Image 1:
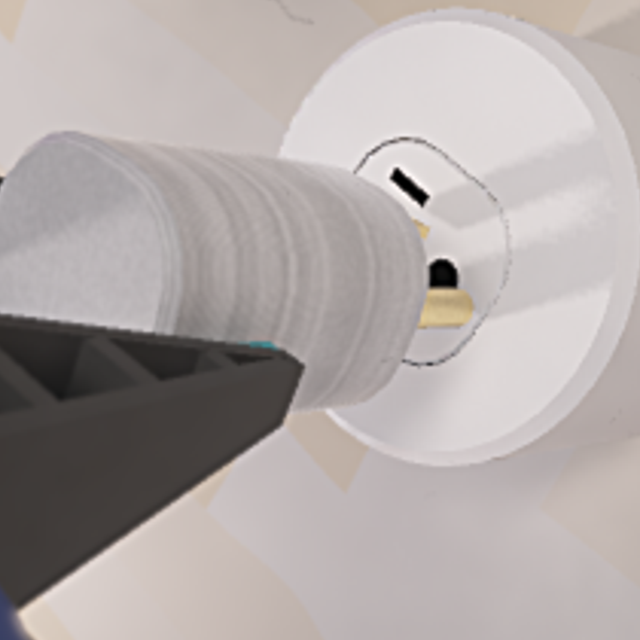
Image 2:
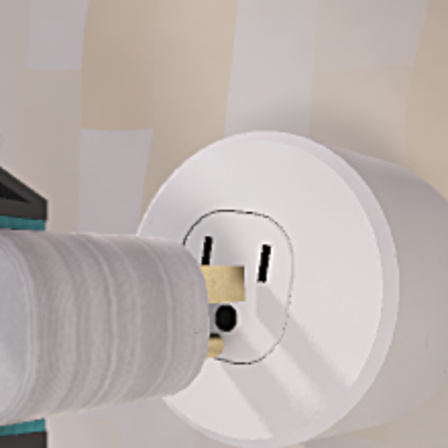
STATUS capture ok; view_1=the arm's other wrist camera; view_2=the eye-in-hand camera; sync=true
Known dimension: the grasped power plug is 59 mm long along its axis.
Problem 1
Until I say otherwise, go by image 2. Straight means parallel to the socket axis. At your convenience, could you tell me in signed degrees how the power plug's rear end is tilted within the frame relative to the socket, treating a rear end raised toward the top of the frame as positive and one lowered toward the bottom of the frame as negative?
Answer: -1.9°
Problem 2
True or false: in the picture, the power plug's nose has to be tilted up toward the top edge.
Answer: False
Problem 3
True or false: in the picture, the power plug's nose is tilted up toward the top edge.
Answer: True
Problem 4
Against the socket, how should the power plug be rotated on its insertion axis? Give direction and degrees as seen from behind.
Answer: Clockwise 10.5°
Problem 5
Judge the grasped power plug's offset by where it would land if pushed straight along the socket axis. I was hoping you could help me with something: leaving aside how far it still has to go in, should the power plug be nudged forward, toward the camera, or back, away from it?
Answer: forward
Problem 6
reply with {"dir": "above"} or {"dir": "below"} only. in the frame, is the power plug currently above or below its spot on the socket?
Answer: {"dir": "below"}
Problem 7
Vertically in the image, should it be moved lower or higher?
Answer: Higher
